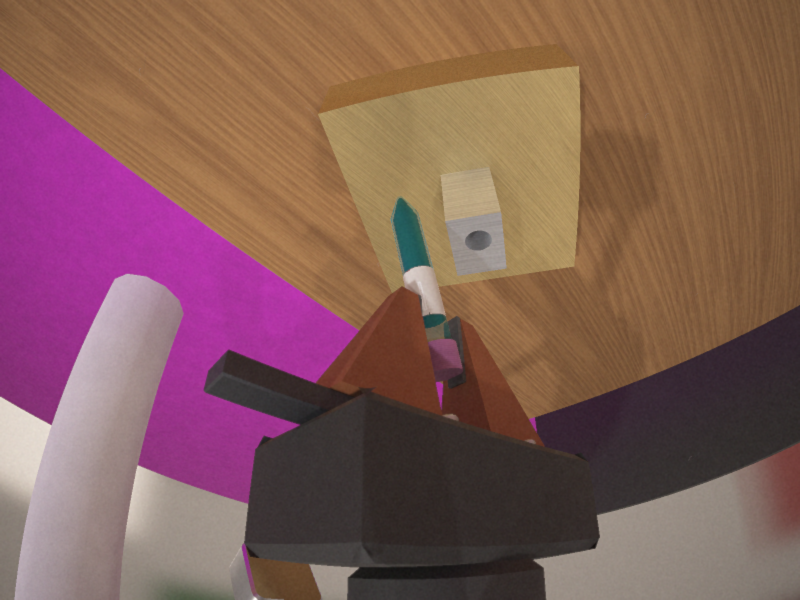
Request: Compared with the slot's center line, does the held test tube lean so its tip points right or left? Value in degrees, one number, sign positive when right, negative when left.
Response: -10

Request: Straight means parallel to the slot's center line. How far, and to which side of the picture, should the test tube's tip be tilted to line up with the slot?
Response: 10° to the right

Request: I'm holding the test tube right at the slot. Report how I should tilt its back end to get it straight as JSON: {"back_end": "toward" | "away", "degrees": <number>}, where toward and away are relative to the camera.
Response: {"back_end": "toward", "degrees": 13}

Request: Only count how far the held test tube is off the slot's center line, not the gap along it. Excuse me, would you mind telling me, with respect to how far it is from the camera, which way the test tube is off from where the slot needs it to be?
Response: Too near the camera

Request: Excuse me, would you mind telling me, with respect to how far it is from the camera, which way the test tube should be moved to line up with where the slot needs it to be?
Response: Farther from the camera

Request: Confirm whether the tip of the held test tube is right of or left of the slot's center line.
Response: Left

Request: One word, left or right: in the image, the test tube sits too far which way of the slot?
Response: left

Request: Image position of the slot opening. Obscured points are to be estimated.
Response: (478, 240)

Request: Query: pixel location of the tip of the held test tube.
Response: (400, 198)

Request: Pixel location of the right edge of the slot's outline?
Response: (492, 239)

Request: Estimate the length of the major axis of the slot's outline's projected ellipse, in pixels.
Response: 27 px

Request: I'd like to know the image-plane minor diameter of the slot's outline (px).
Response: 20 px

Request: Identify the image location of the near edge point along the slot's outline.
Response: (478, 230)

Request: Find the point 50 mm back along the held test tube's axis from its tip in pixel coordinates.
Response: (426, 307)

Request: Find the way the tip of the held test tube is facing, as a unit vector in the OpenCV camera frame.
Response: [-0.17, -0.86, 0.48]

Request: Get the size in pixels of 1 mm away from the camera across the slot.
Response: 1.6

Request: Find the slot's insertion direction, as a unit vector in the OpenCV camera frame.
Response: [0.03, -0.76, 0.65]

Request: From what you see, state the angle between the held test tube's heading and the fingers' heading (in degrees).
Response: 14 degrees

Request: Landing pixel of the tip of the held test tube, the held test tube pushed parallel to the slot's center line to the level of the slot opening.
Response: (400, 196)

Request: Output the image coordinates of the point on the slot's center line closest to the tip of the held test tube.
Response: (478, 243)
